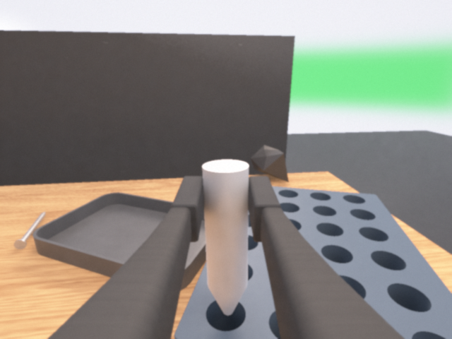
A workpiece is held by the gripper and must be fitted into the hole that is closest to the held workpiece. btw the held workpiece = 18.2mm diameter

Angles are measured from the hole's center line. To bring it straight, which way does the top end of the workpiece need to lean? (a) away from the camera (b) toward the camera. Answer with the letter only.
b

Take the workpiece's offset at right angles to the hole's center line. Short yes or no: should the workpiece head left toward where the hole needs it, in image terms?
Yes

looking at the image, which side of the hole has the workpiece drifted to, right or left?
right
